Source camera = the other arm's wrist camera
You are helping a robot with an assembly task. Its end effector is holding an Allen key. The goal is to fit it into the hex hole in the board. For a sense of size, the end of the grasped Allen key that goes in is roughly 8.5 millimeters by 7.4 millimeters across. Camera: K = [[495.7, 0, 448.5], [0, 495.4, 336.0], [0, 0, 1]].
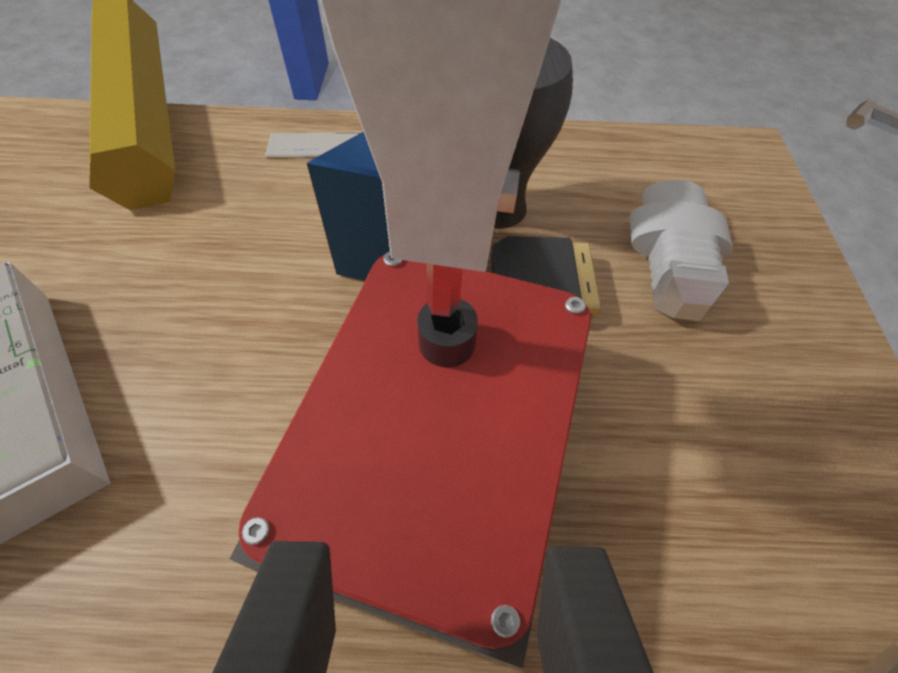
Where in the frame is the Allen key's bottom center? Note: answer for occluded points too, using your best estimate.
(443, 305)
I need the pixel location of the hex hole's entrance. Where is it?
(447, 320)
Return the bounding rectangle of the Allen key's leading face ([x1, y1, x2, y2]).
[429, 295, 456, 315]
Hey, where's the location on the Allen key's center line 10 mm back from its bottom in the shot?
(444, 279)
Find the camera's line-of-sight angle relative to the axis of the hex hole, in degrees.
34.7 degrees
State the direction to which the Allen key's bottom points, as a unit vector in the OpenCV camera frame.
[-0.03, 0.57, 0.82]
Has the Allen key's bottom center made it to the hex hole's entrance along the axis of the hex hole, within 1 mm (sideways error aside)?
no
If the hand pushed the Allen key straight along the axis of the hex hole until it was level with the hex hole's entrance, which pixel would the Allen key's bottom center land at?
(442, 316)
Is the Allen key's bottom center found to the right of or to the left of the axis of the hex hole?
left
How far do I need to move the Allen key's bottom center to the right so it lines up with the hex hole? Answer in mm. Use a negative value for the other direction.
1.3
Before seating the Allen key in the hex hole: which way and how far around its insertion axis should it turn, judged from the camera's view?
clockwise 9.3°
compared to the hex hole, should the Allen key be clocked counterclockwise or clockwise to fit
clockwise
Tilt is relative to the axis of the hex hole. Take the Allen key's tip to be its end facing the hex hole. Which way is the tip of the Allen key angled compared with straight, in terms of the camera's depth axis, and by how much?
Toward the camera, 2.1°
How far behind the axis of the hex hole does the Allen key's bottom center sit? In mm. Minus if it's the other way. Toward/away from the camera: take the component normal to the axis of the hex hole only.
1.2
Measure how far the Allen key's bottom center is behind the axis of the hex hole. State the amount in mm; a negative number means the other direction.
1.2
